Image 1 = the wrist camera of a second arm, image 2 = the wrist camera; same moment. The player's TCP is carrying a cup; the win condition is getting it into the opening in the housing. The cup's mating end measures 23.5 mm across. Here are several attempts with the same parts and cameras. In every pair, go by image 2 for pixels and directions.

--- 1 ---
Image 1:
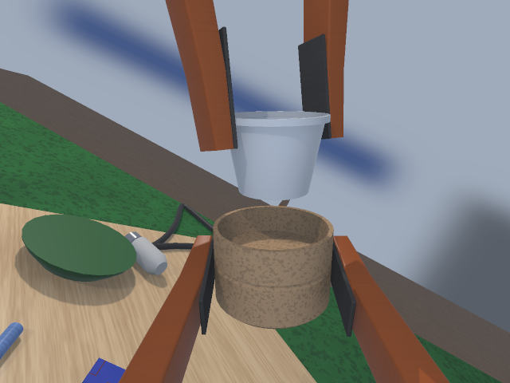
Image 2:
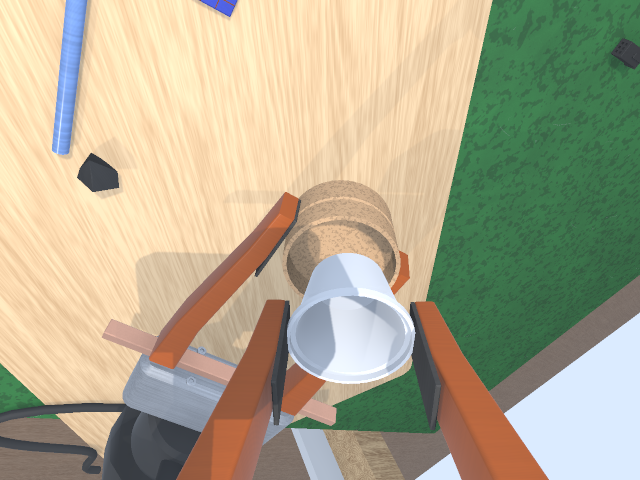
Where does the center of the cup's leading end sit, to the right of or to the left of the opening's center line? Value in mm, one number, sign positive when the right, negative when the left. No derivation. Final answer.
2
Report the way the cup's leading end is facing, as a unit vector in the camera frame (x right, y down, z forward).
[0.05, -0.55, 0.83]

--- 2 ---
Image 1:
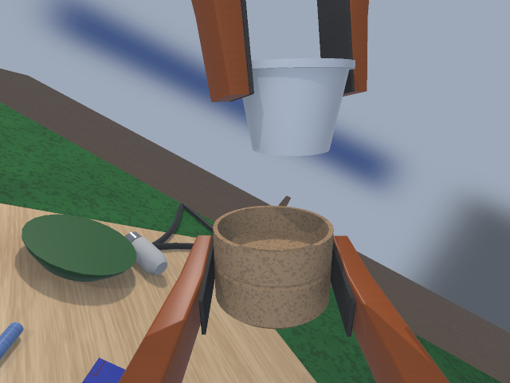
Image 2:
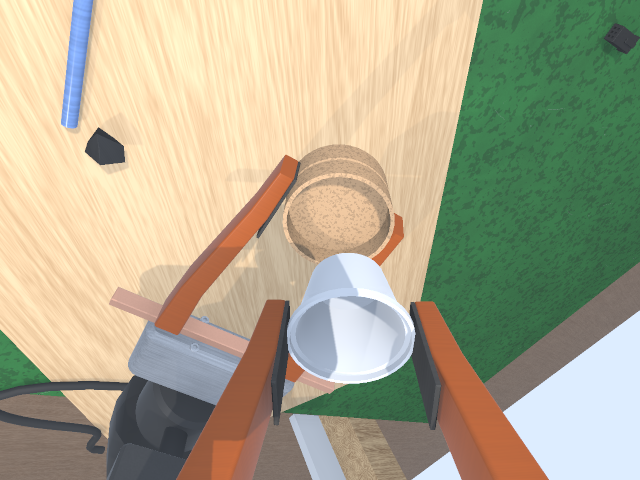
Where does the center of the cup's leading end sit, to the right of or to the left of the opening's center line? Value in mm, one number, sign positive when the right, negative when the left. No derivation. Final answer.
2
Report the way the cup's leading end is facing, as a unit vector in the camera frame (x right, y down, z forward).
[0.05, -0.55, 0.83]

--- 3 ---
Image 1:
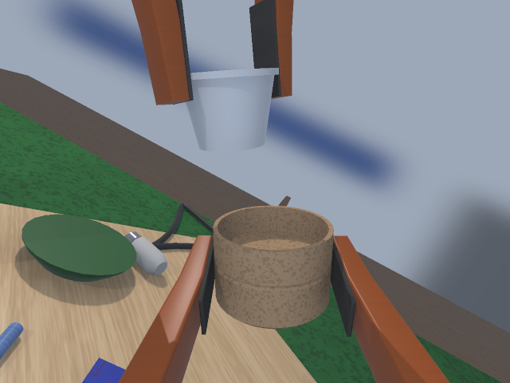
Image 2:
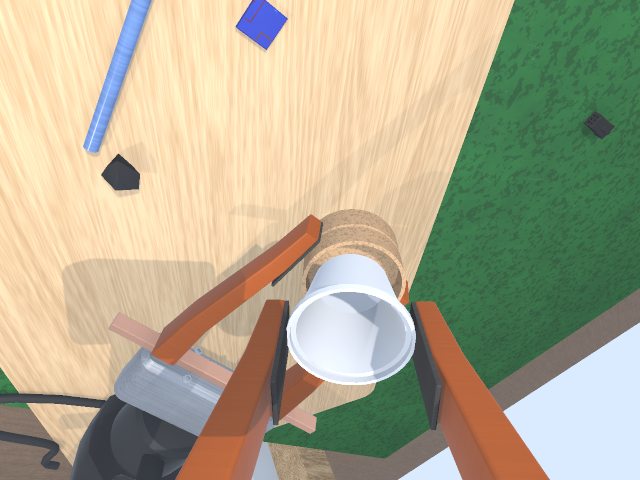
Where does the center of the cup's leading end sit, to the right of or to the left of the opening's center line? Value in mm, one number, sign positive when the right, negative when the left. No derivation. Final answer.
-1
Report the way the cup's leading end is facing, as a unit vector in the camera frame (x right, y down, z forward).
[0.10, -0.51, 0.86]

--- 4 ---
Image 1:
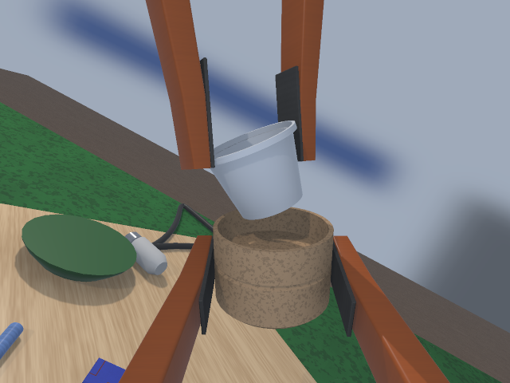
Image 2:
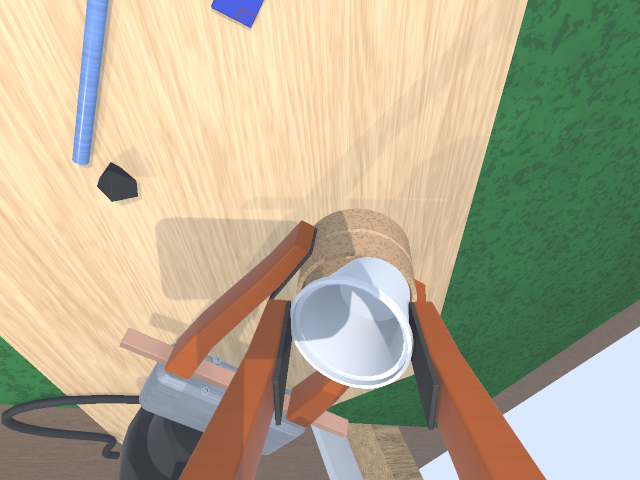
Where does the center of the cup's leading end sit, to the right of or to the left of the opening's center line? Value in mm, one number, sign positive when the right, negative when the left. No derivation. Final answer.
6
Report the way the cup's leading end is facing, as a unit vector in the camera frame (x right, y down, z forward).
[0.41, -0.40, 0.82]
